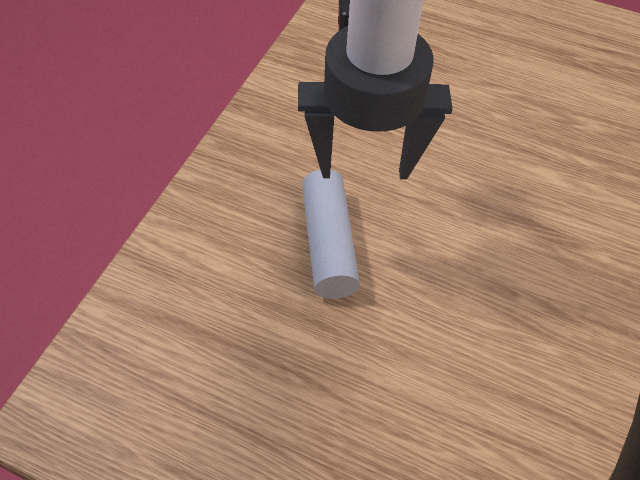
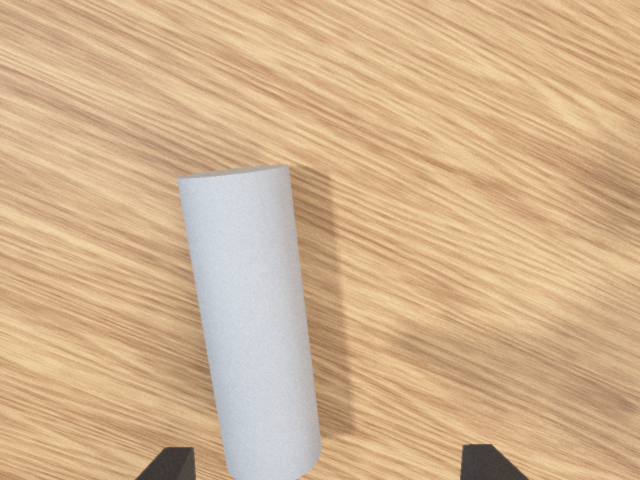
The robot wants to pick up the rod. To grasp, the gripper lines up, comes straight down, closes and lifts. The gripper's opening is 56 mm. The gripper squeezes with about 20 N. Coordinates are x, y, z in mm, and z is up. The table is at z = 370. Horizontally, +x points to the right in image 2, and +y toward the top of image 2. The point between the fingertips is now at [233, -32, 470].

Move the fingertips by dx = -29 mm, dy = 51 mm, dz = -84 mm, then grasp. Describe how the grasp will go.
It's held firmly, and lifts cleanly.

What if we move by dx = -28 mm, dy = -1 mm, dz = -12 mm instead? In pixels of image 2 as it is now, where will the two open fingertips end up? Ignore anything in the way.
[87, 436] and [326, 433]

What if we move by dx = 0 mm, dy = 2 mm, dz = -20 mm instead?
[214, 401] and [436, 399]
